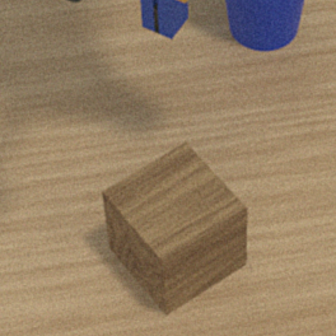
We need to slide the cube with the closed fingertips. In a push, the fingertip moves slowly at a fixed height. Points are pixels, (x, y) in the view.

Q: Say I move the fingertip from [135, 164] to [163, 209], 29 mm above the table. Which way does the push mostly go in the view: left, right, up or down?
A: down

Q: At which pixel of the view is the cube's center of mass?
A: [176, 229]

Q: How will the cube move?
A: It slides along with almost no turn.
